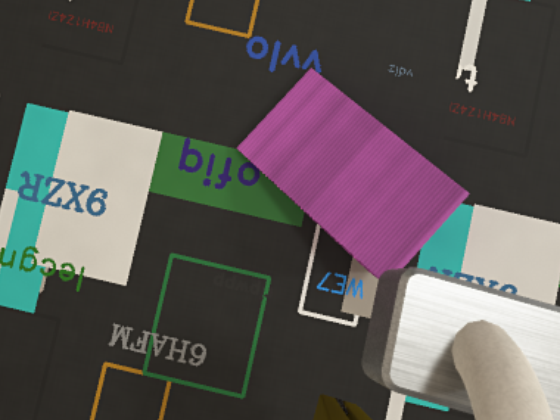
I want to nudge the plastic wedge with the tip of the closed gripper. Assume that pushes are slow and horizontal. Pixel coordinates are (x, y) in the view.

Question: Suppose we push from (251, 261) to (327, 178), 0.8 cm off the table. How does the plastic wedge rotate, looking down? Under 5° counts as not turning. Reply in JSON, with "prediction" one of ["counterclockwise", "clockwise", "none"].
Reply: {"prediction": "clockwise"}
